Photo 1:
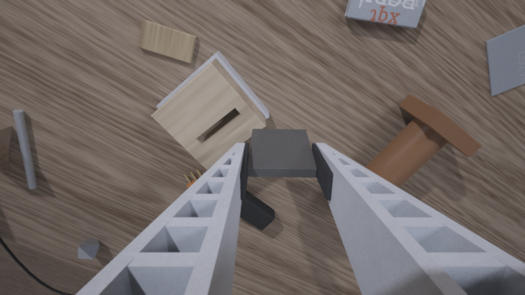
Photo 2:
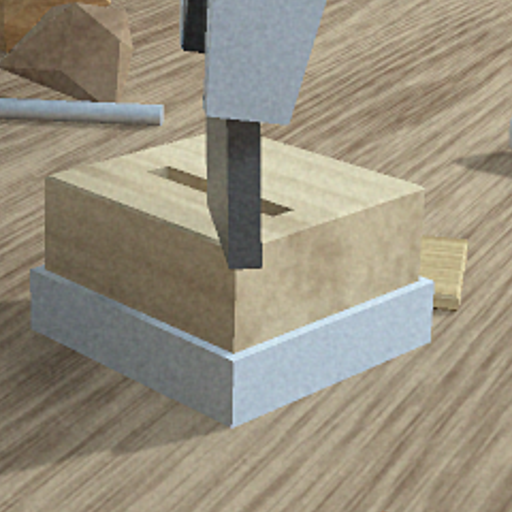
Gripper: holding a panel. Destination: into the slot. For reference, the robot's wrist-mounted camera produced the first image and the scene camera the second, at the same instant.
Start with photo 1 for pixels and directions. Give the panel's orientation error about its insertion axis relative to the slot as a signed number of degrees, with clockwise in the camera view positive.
39°

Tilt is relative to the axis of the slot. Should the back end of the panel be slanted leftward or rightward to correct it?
It should be slanted rightward.

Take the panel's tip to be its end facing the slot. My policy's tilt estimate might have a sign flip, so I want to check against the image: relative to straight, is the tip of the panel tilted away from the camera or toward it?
The tip is tilted toward the camera.

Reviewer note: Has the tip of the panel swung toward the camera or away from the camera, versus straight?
The tip has swung 2° toward the camera.

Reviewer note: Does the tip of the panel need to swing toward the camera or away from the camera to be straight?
The tip needs to swing 2° away from the camera.

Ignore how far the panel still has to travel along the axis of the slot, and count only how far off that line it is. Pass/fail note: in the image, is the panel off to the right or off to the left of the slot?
Off to the right

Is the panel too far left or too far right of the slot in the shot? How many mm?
Right, 35 mm

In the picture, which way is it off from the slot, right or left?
right
